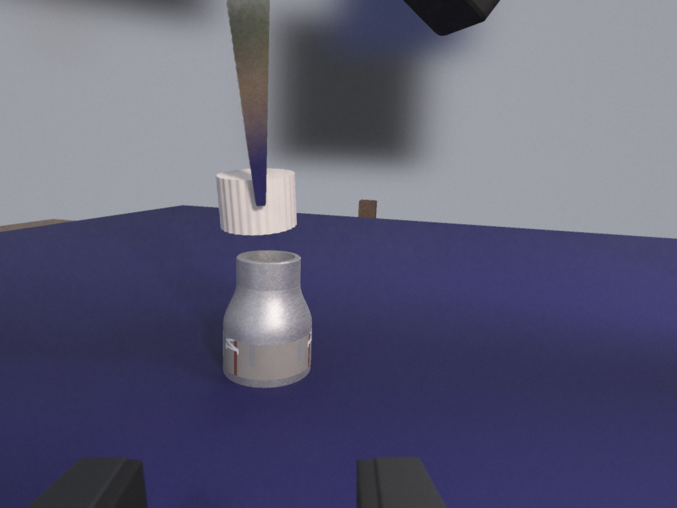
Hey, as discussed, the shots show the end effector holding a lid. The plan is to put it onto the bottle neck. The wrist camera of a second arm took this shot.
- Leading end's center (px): x=259, y=224
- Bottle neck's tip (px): x=269, y=256
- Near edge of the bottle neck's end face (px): x=269, y=262
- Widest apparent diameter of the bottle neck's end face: 62 px
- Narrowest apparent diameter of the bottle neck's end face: 12 px
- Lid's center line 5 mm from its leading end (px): x=258, y=215
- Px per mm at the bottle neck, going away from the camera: 0.4
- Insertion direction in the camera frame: [-0.04, 0.98, 0.20]
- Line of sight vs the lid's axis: 75.2°
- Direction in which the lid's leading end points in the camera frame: [0.01, 0.95, 0.32]
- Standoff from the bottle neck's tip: 13.6 mm
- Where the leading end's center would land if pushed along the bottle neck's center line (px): x=259, y=250
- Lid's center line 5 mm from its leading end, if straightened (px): x=259, y=215
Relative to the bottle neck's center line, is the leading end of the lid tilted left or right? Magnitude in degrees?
Right, 4.2°
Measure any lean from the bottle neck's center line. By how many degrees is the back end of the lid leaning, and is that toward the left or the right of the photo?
4.2°, toward the left.
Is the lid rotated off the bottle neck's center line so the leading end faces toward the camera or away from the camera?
Away
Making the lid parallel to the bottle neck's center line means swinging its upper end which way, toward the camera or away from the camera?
Away
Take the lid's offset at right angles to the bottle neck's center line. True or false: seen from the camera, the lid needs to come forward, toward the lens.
True
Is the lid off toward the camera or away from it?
away
